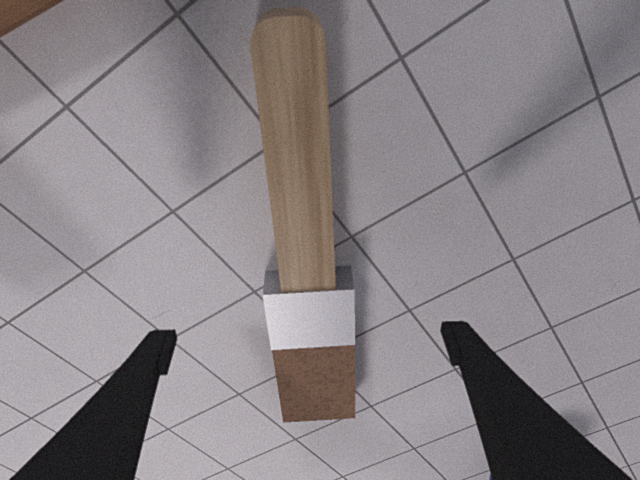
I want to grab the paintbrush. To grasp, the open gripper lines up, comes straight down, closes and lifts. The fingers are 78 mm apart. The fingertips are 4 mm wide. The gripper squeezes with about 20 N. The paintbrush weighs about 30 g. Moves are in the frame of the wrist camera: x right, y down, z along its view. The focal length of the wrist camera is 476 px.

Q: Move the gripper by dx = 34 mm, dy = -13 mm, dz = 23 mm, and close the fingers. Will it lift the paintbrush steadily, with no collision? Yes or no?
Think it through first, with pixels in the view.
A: Open fingertips: (296, 280) and (521, 274)
Their height above the table: 5 mm
Way in: a finger hits the paintbrush at (290, 299).
Answer: No

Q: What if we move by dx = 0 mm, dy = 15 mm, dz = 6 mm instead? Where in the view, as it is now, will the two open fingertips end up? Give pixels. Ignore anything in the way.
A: (182, 379) and (435, 371)

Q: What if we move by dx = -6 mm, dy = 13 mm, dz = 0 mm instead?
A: (156, 376) and (420, 368)

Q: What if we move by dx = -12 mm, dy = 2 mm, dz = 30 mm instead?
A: (169, 321) and (387, 314)

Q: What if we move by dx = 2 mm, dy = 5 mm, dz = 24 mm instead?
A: (203, 334) and (428, 327)

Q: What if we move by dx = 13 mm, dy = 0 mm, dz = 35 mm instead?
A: (240, 314) and (450, 308)

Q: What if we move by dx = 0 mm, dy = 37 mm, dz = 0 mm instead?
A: (177, 457) and (440, 447)
